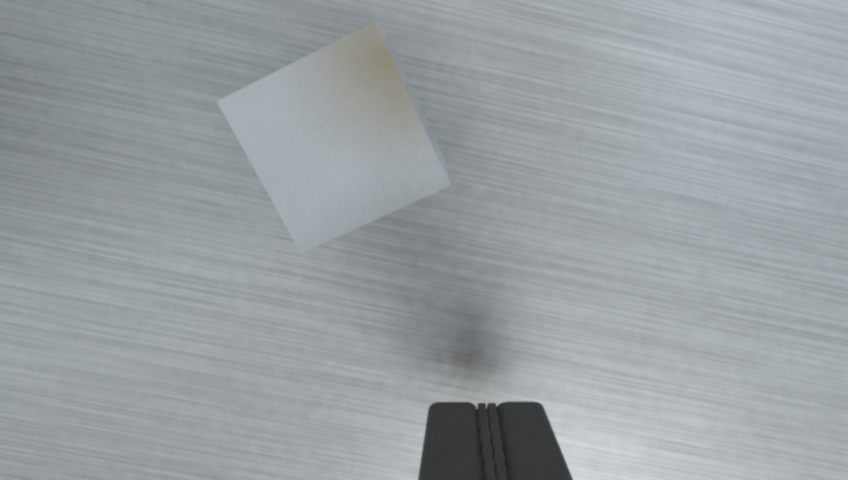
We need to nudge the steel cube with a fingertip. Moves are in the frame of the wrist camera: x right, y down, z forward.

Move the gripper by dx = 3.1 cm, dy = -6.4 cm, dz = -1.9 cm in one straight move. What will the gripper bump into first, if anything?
Nothing
